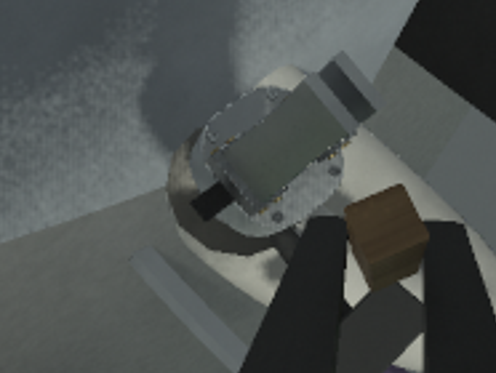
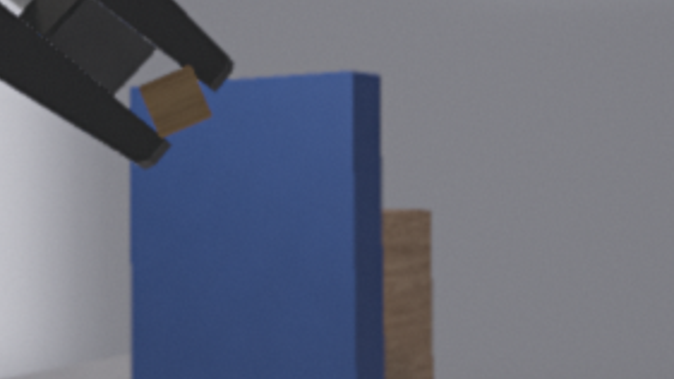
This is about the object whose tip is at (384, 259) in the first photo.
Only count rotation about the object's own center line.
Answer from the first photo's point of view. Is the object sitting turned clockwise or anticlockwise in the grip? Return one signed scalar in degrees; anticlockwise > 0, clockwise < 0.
27

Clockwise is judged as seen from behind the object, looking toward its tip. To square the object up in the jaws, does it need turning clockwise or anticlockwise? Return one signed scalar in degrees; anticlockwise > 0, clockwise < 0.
-27

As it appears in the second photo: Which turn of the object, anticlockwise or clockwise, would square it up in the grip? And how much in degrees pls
27° anticlockwise
